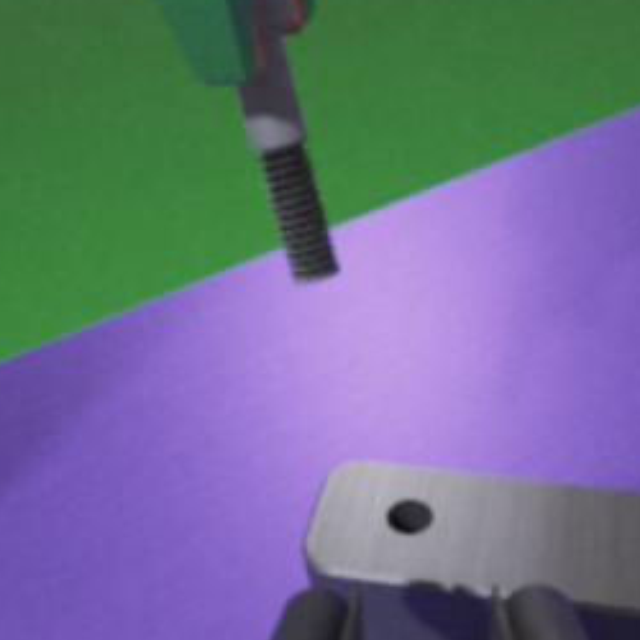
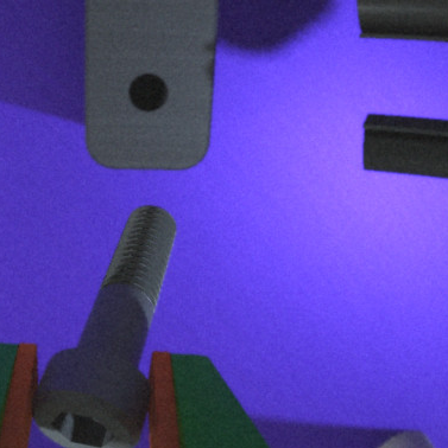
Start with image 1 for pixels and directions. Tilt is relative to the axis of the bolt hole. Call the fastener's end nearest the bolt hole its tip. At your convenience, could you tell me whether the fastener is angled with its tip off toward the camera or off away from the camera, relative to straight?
Toward
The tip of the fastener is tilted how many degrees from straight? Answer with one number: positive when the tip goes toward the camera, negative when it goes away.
+18°
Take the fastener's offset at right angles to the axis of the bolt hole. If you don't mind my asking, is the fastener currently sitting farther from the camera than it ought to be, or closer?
farther
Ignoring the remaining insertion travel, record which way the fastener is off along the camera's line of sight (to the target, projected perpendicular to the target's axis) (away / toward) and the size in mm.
Away, 5.7 mm
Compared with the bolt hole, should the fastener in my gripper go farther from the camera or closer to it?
It should go closer to the camera.
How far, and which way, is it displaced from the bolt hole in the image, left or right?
12.4 mm left
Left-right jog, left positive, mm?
-12.4 mm
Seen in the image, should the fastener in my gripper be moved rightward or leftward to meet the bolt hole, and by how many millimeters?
Rightward, 12.4 mm
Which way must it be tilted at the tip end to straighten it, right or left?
left
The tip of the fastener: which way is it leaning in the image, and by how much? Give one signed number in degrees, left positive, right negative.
-9°
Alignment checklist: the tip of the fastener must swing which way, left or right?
left
